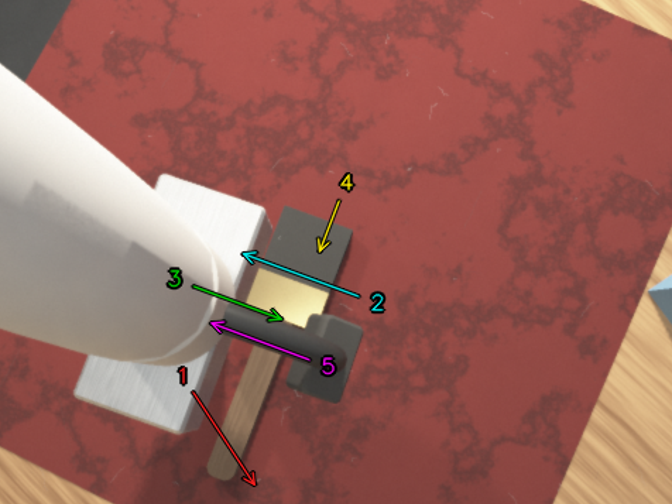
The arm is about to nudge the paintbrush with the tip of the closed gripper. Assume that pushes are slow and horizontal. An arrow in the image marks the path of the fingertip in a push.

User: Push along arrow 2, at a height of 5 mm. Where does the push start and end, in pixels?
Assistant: From (358, 296) to (243, 253)

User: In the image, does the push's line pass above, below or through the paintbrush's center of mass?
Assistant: Above it

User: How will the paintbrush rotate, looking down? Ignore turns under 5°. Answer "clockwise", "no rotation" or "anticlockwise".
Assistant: anticlockwise
